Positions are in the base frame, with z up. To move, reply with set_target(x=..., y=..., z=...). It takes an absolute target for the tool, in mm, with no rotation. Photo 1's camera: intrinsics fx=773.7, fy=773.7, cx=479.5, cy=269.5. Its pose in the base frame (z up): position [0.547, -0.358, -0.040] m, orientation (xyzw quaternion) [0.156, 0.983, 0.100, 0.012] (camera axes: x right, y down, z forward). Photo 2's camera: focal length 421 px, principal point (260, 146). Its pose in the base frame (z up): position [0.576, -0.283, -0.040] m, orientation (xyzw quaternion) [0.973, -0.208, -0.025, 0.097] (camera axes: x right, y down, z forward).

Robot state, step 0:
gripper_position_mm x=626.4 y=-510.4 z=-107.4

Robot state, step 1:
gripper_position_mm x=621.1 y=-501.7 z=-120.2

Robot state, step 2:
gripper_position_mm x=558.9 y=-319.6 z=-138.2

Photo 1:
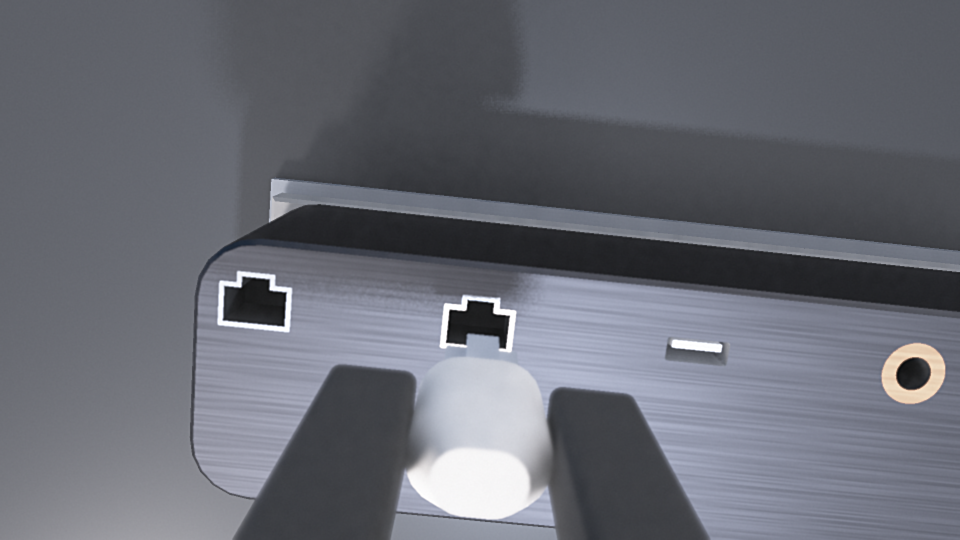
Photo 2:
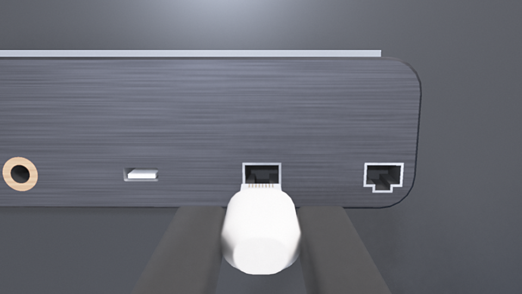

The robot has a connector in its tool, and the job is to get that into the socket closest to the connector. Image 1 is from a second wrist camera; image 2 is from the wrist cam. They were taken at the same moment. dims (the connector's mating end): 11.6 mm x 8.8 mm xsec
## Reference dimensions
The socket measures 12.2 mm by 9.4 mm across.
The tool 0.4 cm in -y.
set_target(x=558.9, y=-323.6, z=-138.2)

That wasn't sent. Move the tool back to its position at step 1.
set_target(x=621.1, y=-501.7, z=-120.2)

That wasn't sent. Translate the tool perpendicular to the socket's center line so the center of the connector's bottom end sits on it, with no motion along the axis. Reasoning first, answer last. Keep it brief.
Now at x=558.9 y=-319.6 z=-138.2
Move by x=0.1 y=-0.1 z=0.0
x: 558.9 + 0.1 = 559.0
y: -319.6 - 0.1 = -319.7
z: -138.2 + 0.0 = -138.2
Answer: set_target(x=559.0, y=-319.7, z=-138.2)
